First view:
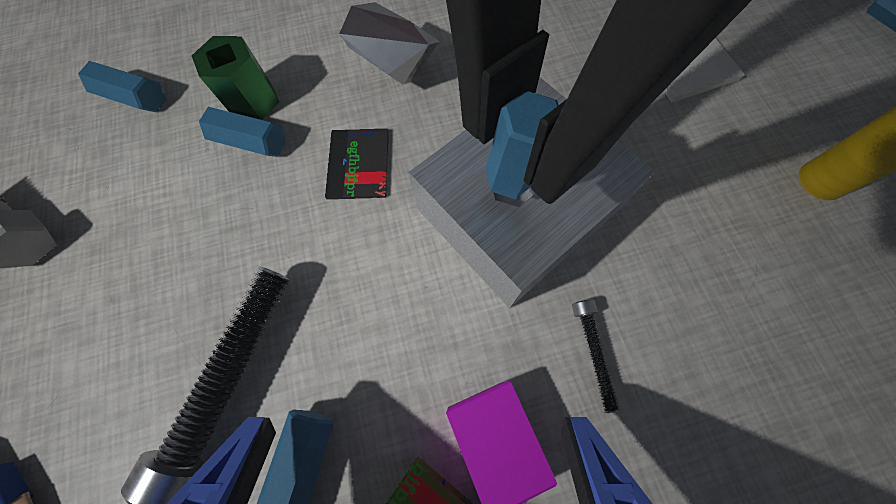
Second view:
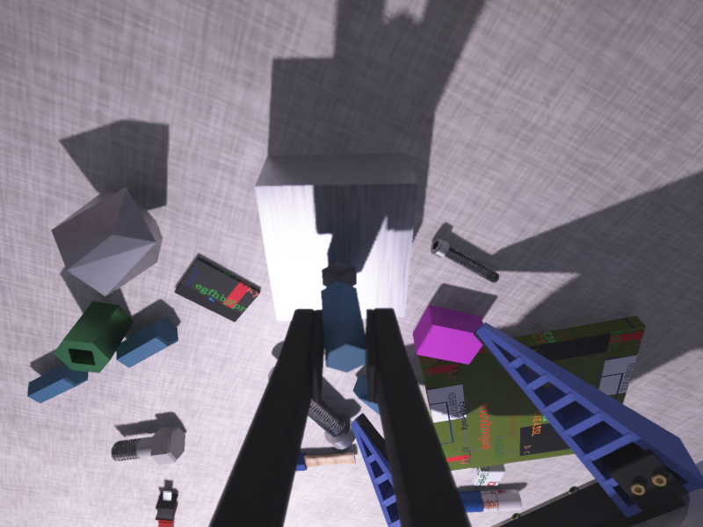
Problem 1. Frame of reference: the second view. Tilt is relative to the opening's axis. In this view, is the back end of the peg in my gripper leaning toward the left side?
No
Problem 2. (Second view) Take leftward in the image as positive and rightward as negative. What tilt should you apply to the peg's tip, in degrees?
-5°
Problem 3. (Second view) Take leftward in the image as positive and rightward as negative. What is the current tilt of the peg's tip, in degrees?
5°
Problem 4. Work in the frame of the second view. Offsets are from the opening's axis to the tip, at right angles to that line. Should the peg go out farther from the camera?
No
